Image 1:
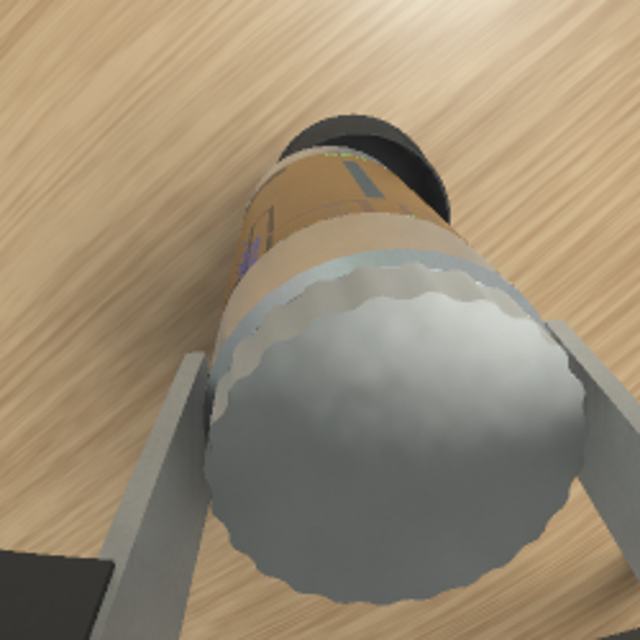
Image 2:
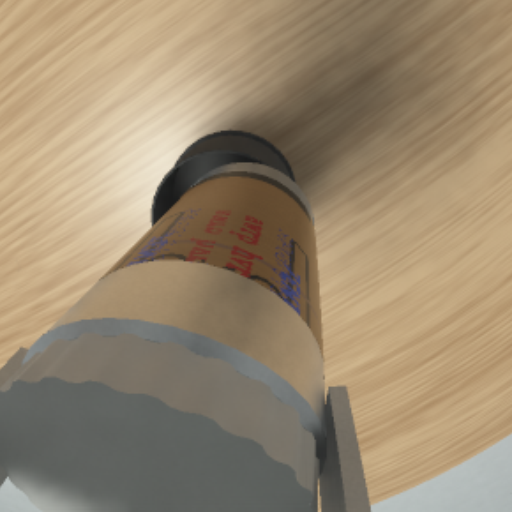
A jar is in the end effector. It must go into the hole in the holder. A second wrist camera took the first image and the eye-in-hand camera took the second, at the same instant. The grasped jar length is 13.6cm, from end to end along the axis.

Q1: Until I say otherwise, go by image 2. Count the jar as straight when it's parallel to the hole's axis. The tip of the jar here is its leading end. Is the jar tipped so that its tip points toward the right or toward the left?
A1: Its tip points toward the right.
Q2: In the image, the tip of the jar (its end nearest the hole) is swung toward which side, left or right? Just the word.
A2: right
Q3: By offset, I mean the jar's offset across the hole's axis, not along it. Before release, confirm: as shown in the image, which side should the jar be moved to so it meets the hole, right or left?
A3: Left
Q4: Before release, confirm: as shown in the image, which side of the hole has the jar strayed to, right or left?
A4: Right
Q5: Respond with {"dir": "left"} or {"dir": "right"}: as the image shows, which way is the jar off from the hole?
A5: {"dir": "right"}
